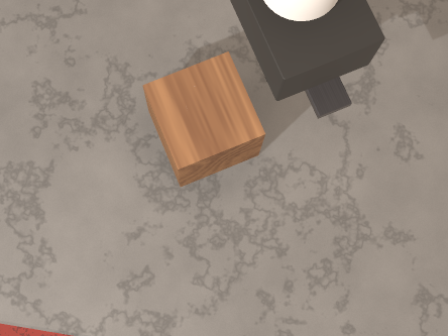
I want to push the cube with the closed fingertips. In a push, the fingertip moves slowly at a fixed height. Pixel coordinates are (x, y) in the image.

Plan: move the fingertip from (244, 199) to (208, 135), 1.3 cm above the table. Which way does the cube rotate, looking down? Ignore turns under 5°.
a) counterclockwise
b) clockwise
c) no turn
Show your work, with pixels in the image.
In the image, it goes mostly up.
The center of mass is at (203, 122). Projected to the push's height, it's at (203, 128).
The push's line passes through the center of mass.
Pushing up, through the center of mass, slides it with almost no turn.
Answer: c
